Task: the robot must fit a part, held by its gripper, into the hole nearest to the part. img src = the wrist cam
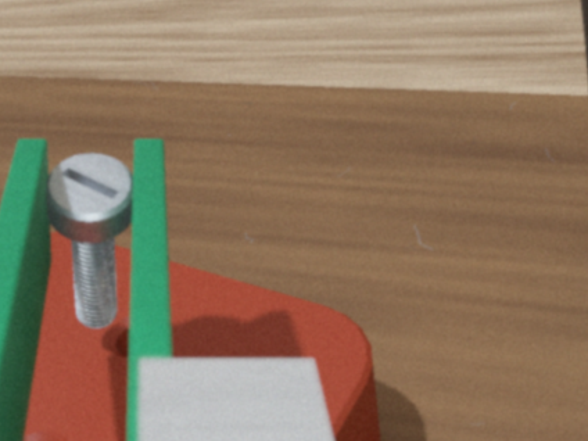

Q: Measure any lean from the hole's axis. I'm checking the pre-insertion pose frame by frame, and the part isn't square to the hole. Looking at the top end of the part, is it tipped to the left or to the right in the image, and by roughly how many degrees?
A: To the right, about 8°
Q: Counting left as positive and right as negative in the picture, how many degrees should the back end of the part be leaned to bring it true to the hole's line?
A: 8°
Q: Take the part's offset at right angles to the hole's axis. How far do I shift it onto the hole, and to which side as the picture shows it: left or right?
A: 4.5 mm to the right
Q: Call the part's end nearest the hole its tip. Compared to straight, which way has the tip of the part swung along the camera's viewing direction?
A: Away from the camera
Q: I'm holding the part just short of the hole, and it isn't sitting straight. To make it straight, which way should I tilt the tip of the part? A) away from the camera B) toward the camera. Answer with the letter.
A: B
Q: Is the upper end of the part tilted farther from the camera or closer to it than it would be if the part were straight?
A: closer
